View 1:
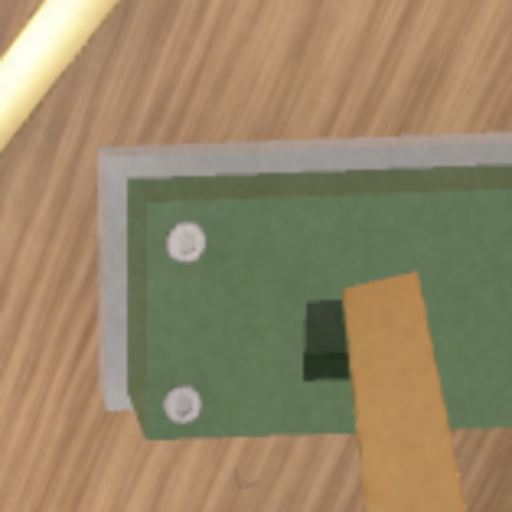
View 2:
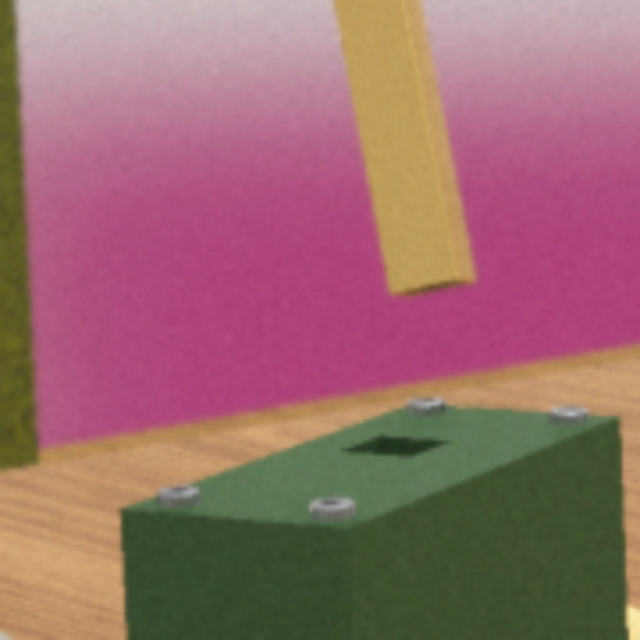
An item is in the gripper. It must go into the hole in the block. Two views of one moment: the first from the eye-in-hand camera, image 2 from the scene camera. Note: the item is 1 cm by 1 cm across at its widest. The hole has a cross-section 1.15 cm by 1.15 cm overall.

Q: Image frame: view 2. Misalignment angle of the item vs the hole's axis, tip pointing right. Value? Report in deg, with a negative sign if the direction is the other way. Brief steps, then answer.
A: Tip at (433, 287)
30 mm back along its center line: (391, 74)
If it were straight, that would be at (424, 68)
The difference has a component of 32.9 px left
At about 7.33 px/mm, that's 32.9 / 7.33 = 4.5 mm
Its back end leans asin(4.5 / 30) = 9° that way, so its tip points right
Answer: 9
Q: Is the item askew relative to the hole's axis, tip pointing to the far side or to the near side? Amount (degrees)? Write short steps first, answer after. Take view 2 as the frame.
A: If it were straight, the item would be seen about 82° from end-on
It's seen about 96° from end-on
Its back end leans 96 - 82 = 14° to the far side, so its tip points to the near side
Answer: 14° to the near side
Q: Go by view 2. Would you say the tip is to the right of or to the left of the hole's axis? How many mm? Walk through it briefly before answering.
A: Tip at (433, 287), hole at (395, 446)
Gap along the axis ≈ 22.4 mm
Pushed straight in, it lands at (440, 450)
Its miss has a component of 44.6 px right
Scale that way ≈ 7.29 px/mm
Offset = 44.6 / 7.29 = 6.1 mm
Answer: 6.1 mm right
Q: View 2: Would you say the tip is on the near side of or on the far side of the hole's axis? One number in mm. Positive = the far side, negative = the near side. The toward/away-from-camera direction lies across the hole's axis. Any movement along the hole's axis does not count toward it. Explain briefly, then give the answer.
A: View 2: tip at (433, 287), hole at (395, 446)
View 1: tip at (385, 315), hole at (343, 340)
Let g be the gap along the axis, d the offset away from view 2's camera, and s the offset to the right in view 2
s ≈ 6.1 mm
In view 2 it looks 21.2 mm out along the axis: 0.98 g + 0.19 d = 21.2
In view 1 it looks -5.7 mm across the axis (down is positive): 0.95 d - 0.32 s = -5.7
Solving: g = 22.4 mm, d = -3.9 mm
Answer: -3.9
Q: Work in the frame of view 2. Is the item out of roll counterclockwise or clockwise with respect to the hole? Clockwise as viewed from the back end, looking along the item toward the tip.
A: counterclockwise
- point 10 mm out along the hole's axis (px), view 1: (358, 353)
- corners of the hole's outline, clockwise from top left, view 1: (306, 301), (385, 298), (380, 378), (302, 381)
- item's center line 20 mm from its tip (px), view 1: (395, 385)
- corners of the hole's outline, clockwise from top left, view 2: (338, 451), (380, 436), (452, 441), (411, 456)
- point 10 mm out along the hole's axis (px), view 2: (392, 374)
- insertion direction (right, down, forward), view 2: [0.04, 1.00, 0.08]
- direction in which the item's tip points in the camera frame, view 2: [0.19, 0.97, -0.17]
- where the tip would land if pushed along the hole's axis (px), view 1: (349, 288)
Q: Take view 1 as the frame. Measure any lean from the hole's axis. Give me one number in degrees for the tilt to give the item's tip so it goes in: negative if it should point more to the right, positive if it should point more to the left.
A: +7°
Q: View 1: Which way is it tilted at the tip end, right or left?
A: right
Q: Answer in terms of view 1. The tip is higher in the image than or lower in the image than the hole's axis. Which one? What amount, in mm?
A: 7.3 mm higher
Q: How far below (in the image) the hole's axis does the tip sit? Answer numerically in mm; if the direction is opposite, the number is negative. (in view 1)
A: -7.3
